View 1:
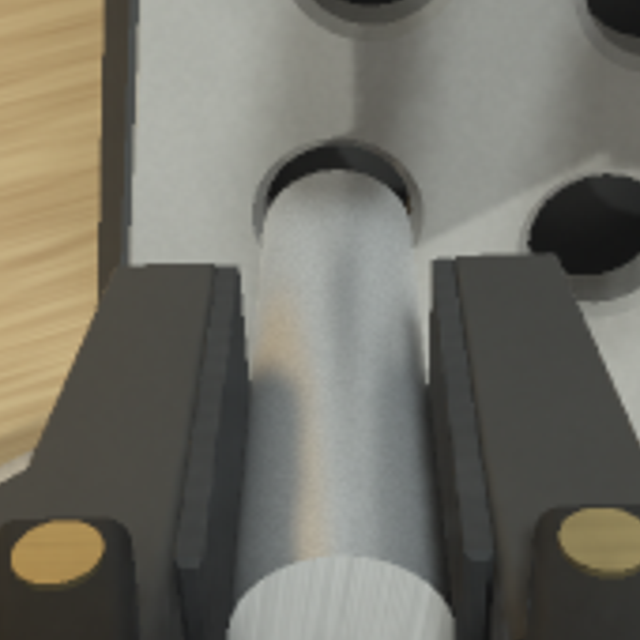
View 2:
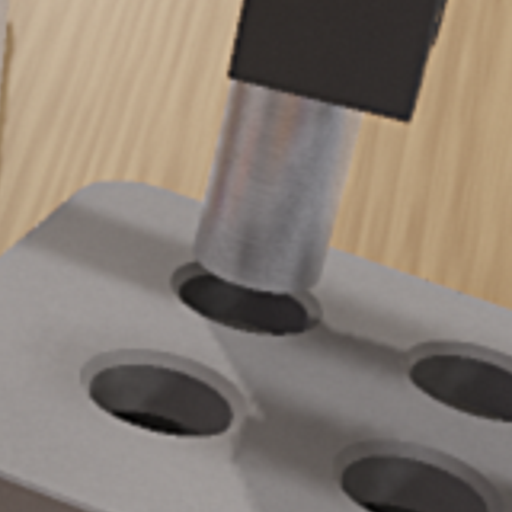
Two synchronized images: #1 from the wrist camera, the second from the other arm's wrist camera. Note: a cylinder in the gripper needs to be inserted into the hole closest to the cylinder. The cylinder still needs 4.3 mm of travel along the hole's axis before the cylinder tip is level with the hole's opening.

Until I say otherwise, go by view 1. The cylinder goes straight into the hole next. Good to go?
Yes. It's lined up and straight, so slide it straight in.
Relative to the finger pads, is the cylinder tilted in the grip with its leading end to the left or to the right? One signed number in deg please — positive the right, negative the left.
0
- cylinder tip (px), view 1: [337, 237]
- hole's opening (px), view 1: [337, 217]
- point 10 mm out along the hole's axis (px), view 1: [337, 269]
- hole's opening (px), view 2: [246, 296]
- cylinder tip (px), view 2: [257, 260]
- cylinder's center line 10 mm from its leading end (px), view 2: [278, 173]
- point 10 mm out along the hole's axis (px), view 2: [268, 211]
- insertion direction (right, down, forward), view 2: [-0.21, 0.89, 0.41]
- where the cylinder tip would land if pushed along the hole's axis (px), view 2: [247, 296]
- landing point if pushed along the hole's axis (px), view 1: [337, 216]
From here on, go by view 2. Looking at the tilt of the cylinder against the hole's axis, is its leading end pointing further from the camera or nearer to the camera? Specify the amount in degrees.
0°
